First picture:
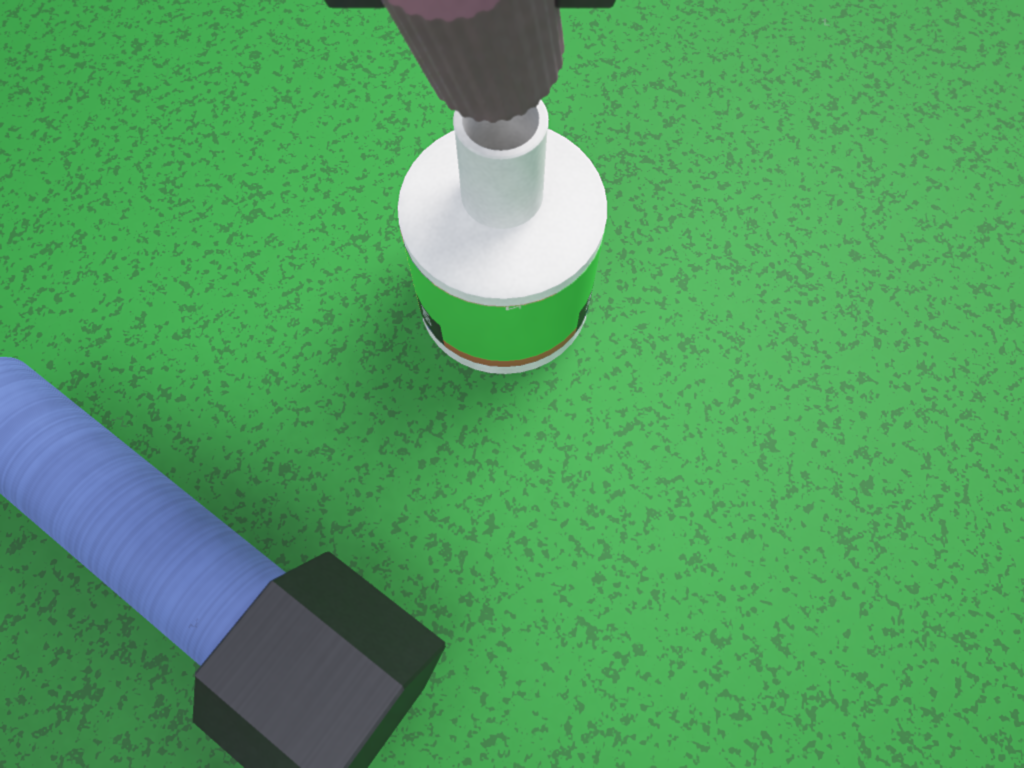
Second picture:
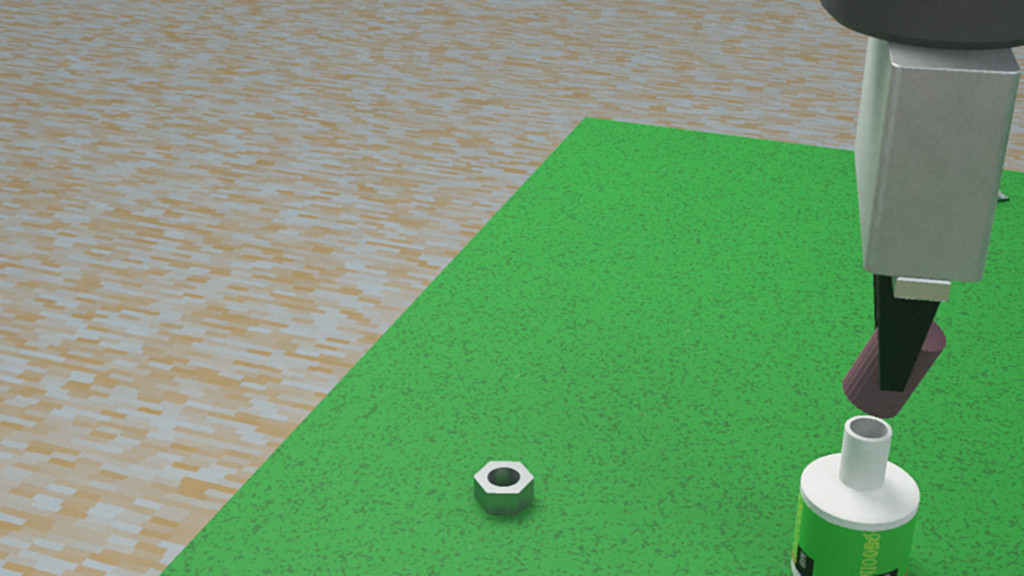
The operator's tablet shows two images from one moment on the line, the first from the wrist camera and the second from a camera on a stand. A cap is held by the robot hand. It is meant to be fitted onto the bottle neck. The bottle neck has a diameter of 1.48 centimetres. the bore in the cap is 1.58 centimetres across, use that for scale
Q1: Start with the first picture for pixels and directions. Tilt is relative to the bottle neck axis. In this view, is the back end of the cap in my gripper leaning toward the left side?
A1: Yes
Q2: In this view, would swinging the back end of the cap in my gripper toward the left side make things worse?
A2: Yes
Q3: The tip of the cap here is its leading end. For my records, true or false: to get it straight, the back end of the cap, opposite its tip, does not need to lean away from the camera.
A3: False
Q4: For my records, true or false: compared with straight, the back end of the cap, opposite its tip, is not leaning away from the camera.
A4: True
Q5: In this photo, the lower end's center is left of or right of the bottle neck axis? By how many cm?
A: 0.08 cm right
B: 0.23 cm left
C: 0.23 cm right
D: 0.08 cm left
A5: D
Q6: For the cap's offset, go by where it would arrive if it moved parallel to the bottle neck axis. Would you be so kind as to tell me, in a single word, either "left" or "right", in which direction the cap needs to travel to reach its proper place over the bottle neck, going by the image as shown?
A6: right
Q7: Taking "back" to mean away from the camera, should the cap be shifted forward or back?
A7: forward
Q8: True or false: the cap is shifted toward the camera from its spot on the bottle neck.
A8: False
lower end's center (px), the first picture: (493, 52)
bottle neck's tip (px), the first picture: (500, 118)
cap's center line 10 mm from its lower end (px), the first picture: (482, 18)
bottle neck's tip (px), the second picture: (868, 428)
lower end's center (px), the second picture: (870, 395)
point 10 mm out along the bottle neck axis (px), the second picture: (872, 401)
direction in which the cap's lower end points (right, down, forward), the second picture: [-0.30, 0.73, 0.61]
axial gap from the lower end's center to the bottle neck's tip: 1.27 cm
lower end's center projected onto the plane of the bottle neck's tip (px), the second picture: (865, 429)
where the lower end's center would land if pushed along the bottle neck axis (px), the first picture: (495, 114)
